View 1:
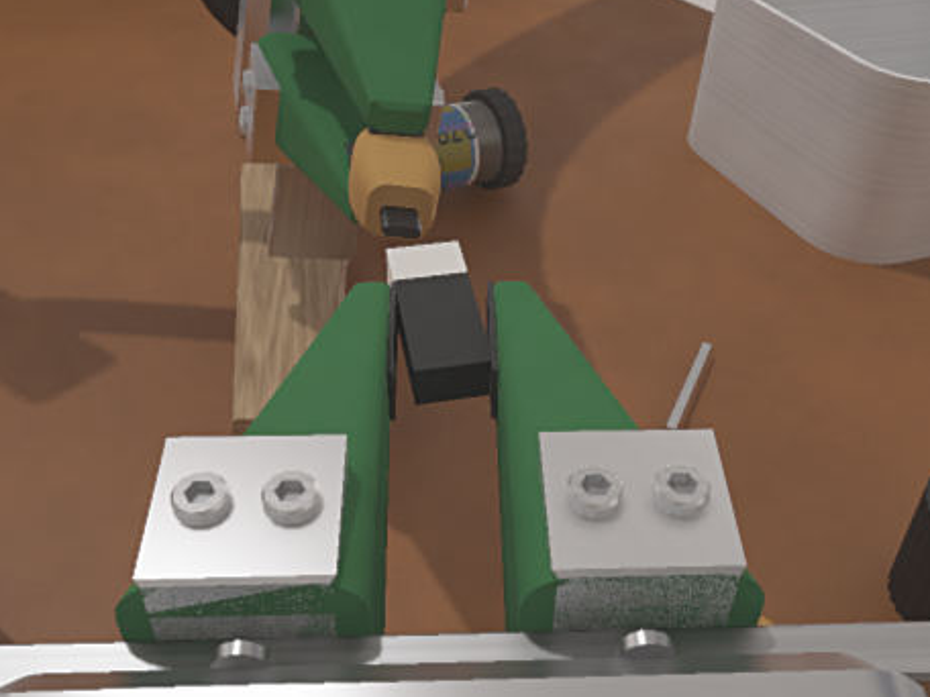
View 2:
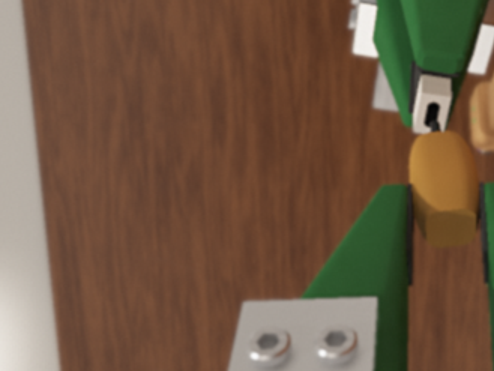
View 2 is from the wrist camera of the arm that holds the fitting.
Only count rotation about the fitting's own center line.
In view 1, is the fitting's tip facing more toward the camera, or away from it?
toward

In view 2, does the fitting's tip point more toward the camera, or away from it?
away

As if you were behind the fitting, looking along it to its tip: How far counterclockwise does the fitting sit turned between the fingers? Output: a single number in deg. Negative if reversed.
0
